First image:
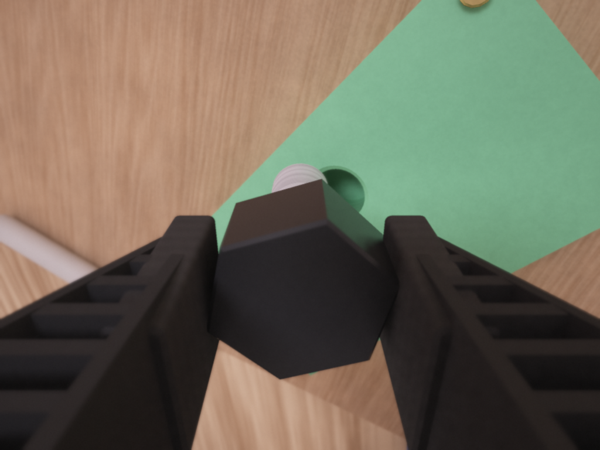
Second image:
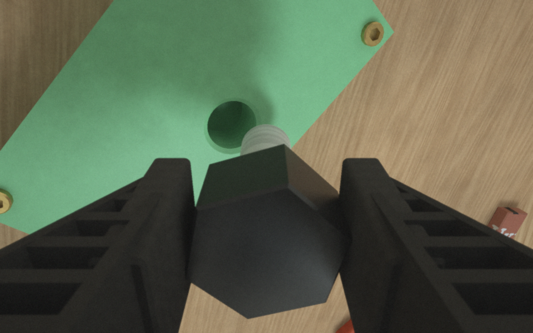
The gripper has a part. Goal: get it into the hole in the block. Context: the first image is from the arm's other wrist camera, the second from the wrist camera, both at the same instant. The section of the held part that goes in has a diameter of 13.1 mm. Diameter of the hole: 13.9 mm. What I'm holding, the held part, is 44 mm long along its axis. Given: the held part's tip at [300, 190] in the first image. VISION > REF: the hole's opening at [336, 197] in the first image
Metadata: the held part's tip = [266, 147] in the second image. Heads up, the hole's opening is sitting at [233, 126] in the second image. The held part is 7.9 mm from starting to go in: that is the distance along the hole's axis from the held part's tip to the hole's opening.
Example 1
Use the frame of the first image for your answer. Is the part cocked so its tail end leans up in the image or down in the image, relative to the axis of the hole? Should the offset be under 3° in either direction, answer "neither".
neither

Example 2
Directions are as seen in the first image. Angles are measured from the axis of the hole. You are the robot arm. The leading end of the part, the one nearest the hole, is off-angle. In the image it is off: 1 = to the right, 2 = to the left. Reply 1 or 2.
2

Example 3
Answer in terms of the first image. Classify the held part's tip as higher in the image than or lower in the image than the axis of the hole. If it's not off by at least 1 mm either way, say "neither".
higher

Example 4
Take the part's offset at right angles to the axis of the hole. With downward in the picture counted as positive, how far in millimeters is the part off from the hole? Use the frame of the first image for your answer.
-3.8 mm
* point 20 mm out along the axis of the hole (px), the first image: [311, 231]
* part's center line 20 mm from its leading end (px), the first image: [300, 229]
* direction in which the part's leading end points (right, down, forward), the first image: [0.00, -0.45, 0.89]
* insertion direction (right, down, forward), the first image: [0.33, -0.42, 0.85]
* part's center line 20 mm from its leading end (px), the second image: [265, 184]
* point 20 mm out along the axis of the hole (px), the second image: [255, 156]
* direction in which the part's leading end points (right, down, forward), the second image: [0.00, -0.45, 0.89]
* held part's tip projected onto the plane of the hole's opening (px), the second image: [256, 136]
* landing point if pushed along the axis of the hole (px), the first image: [310, 179]
